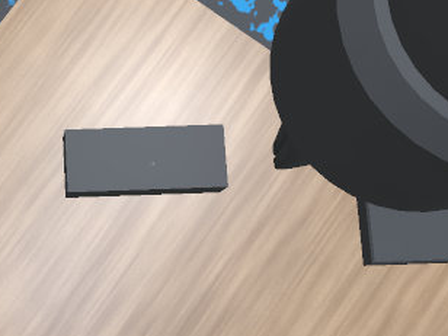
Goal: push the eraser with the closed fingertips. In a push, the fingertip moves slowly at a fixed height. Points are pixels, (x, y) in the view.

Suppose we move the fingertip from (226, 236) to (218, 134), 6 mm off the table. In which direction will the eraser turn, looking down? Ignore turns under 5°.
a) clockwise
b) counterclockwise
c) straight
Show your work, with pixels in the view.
In the view, it goes mostly up.
The center of mass is at (143, 161).
The push's line passes right of the center of mass.
Pushing up, right of the center of mass, turns it counterclockwise.
Answer: b
